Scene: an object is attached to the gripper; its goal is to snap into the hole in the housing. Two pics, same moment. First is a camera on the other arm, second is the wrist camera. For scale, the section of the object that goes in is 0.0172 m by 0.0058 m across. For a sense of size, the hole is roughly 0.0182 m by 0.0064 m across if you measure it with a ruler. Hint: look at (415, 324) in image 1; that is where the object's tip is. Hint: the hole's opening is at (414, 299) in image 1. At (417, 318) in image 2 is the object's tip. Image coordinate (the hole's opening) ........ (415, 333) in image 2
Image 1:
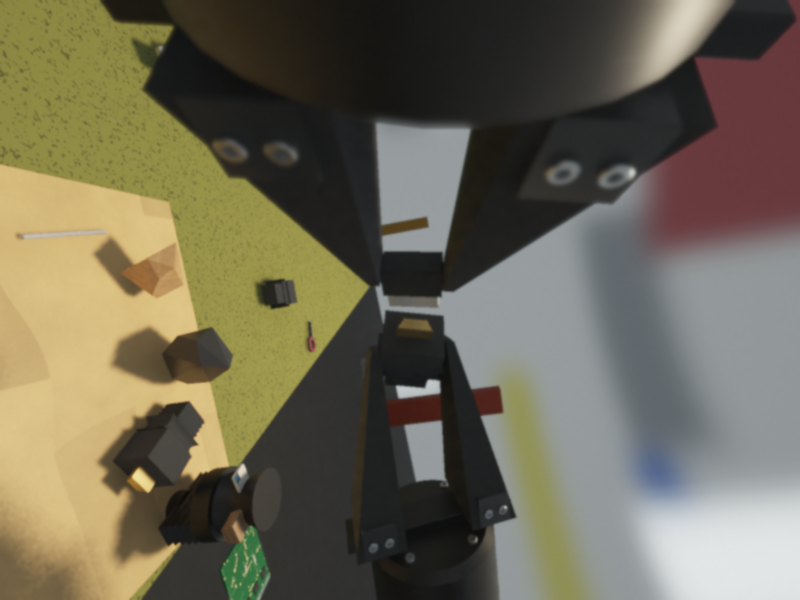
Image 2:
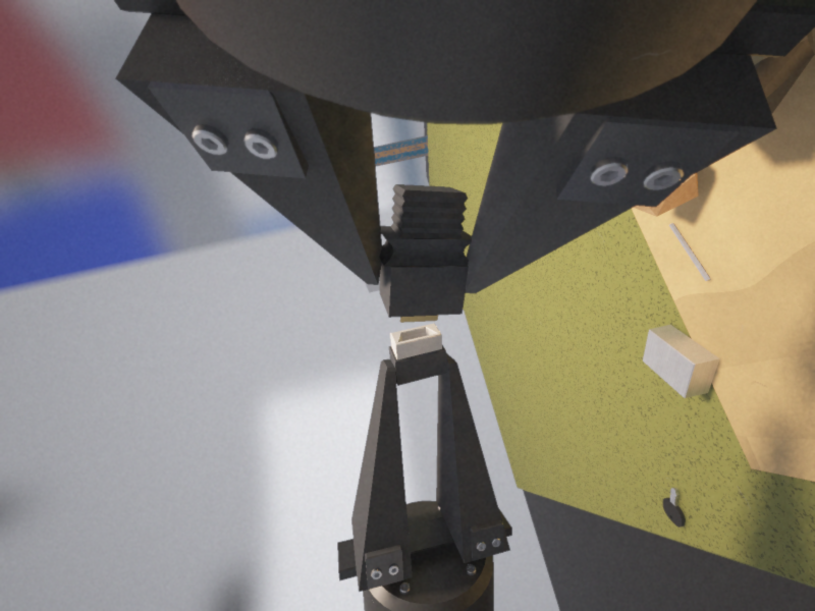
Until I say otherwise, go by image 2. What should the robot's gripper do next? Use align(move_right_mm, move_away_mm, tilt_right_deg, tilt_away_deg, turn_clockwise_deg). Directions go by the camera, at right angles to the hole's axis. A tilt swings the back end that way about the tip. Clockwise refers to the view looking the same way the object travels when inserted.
align(-1.3, 5.5, -8, -6, -3)
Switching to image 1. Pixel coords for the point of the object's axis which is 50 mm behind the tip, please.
(406, 369)
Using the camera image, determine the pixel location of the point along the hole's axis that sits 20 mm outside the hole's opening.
(416, 325)
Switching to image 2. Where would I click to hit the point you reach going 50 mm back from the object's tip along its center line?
(427, 203)
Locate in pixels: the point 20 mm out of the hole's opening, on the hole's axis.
(413, 297)
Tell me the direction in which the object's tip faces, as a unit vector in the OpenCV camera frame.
[-0.07, 0.91, 0.41]
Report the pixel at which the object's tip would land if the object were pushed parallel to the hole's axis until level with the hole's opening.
(418, 340)
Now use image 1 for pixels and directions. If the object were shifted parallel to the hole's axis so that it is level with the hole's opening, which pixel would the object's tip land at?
(414, 308)
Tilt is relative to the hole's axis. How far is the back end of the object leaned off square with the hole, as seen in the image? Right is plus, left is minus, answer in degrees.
-8.8°
